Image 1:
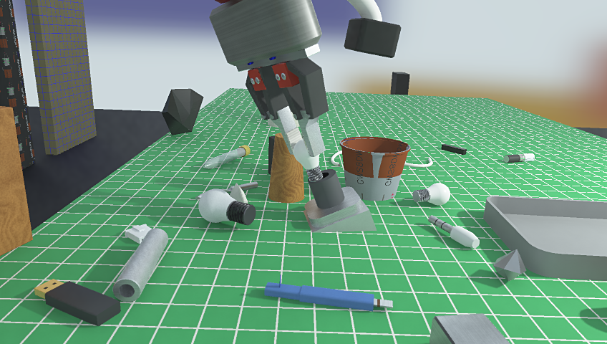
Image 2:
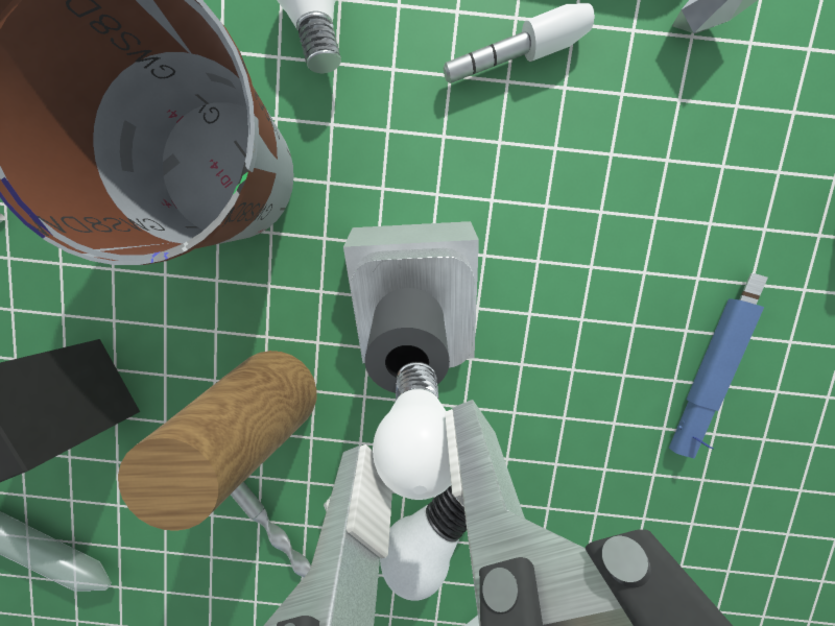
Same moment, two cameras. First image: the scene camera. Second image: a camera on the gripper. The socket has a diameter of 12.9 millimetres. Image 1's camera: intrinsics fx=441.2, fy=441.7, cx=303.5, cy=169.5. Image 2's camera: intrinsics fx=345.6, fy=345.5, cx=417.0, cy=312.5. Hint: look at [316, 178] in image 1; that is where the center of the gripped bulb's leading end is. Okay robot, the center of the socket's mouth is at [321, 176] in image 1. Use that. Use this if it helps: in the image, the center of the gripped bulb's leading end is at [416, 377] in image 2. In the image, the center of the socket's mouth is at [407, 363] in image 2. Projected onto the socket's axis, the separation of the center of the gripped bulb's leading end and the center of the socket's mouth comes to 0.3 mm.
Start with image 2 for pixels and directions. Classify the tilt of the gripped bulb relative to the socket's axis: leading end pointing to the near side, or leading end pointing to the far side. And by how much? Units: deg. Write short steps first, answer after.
Leading end at [416, 377]
30 mm back along its center line: [419, 465]
If it were straight, that would be at [416, 466]
The difference has a component of 1.1 px to the near side
At about 2.89 px/mm, that's 1.1 / 2.89 = 0.4 mm
Its back end leans asin(0.4 / 30) = 1° that way, so its leading end points to the far side
So: 1 degree to the far side

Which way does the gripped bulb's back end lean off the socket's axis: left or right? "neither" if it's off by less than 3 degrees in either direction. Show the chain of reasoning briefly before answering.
Leading end at [416, 377]
30 mm back along its center line: [419, 465]
If it were straight, that would be at [416, 466]
The difference has a component of 2.3 px right
At about 4.51 px/mm, that's 2.3 / 4.51 = 0.5 mm
Its back end leans asin(0.5 / 30) = 1° that way, so its leading end points left
So: neither

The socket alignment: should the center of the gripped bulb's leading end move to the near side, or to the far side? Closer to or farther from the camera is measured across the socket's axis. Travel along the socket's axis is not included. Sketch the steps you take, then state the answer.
Image 2: leading end at [416, 377], socket at [407, 363]
Image 1: leading end at [316, 178], socket at [321, 176]
Let g be the gap along the axis, d the offset away from image 2's camera, and s the offset to the right in image 2
s ≈ 2.8 mm
In image 2 it looks 4.0 mm out along the axis: 0.62 g + 0.78 d - 0.02 s = 4.0
In image 1 it looks -0.8 mm out along the axis: 0.93 g - 0.36 s = -0.8
Solving: g = 0.2 mm, d = 5.0 mm
So: Near side
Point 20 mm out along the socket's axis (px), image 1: [313, 154]
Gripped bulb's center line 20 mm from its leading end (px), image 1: [308, 157]
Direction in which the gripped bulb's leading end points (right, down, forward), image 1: [0.32, 0.88, 0.35]
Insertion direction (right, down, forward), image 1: [0.33, 0.88, 0.33]
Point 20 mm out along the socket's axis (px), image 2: [405, 415]
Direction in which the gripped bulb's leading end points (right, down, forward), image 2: [-0.02, -0.49, 0.87]
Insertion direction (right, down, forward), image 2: [0.00, -0.50, 0.86]
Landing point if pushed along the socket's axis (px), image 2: [416, 376]
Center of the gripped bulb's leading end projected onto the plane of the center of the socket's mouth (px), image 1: [316, 179]
